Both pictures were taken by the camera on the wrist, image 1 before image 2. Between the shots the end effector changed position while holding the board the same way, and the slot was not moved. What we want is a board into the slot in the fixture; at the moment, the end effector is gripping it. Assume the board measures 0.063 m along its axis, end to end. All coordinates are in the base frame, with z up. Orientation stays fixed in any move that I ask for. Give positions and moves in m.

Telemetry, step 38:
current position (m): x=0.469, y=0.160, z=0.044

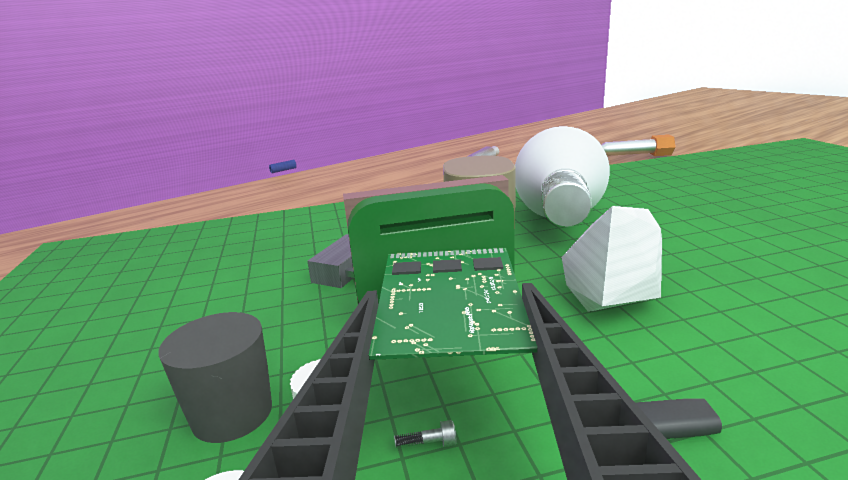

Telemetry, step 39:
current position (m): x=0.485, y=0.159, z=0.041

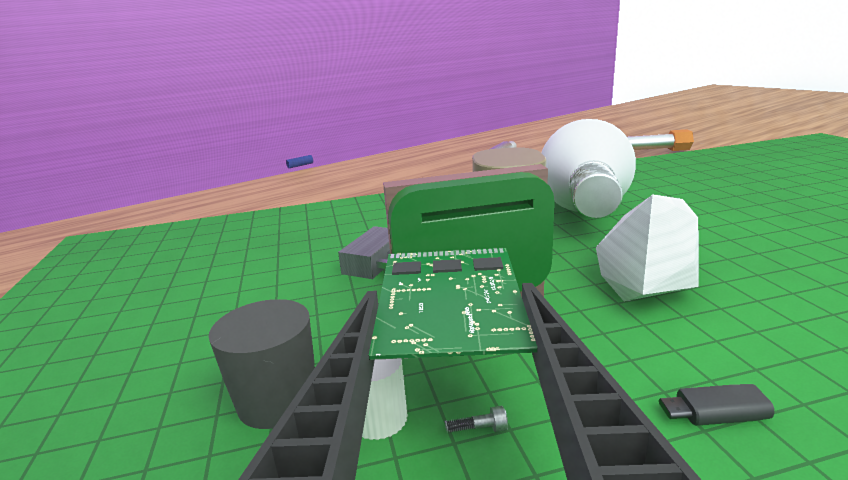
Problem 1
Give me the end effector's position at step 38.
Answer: x=0.469, y=0.160, z=0.044
